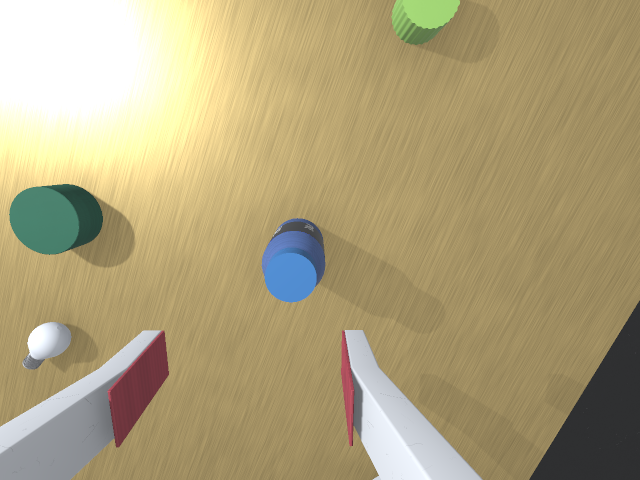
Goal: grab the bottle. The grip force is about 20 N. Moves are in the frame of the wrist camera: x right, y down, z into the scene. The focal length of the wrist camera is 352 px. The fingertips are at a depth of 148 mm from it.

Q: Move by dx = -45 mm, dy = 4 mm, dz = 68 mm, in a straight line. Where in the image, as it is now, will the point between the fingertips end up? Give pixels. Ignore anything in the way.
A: (202, 323)

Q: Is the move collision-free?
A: Yes

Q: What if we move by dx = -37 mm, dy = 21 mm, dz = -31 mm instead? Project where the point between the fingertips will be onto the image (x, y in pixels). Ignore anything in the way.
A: (127, 446)

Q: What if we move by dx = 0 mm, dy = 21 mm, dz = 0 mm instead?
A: (254, 401)

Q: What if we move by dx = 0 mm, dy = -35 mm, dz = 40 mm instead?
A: (268, 262)

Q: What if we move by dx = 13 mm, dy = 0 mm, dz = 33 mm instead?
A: (291, 331)

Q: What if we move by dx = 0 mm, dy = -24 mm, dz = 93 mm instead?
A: (279, 274)

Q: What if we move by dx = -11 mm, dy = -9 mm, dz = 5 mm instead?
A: (232, 327)

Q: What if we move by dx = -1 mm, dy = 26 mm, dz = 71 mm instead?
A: (274, 358)
